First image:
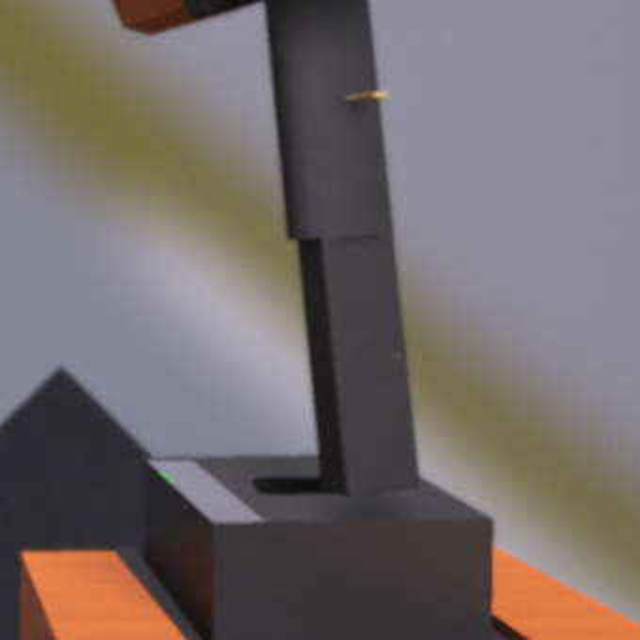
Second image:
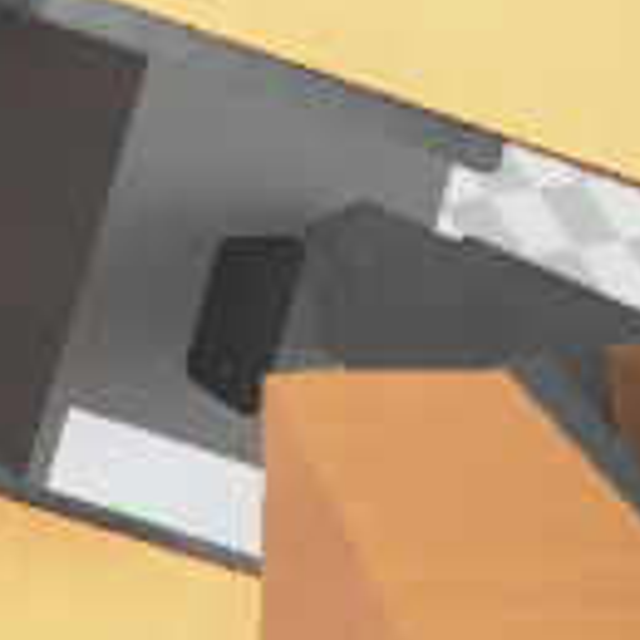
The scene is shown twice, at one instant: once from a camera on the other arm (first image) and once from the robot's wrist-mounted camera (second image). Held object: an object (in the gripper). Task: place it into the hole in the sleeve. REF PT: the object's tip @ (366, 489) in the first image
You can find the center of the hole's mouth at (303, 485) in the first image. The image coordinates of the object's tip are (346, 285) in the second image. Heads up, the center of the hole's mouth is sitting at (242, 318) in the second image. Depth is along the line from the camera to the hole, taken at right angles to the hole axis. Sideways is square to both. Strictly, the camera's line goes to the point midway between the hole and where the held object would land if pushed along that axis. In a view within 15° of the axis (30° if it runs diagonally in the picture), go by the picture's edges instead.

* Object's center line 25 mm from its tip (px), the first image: (328, 112)
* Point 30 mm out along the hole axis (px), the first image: (306, 45)
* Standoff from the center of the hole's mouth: 1 mm
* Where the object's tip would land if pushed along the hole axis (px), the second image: (336, 281)
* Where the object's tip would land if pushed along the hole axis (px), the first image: (366, 501)

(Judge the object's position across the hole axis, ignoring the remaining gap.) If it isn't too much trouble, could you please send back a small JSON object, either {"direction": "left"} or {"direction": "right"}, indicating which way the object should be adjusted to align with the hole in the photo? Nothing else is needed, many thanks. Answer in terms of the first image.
{"direction": "left"}

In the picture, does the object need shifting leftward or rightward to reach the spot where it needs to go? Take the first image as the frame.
It needs shifting leftward.

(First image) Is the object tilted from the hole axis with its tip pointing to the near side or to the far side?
Near side

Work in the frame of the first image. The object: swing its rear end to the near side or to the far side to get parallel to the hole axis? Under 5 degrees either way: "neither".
Near side

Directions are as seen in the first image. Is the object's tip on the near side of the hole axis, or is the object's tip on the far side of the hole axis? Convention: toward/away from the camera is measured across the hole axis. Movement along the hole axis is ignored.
Near side

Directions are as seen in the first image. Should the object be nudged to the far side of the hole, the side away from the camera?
Yes

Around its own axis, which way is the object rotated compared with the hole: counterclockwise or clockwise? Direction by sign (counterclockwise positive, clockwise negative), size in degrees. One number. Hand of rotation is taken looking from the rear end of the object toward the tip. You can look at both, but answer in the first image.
+24

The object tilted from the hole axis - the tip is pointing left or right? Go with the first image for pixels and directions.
Right

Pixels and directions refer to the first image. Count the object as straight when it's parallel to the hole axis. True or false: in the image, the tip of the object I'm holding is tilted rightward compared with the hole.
True
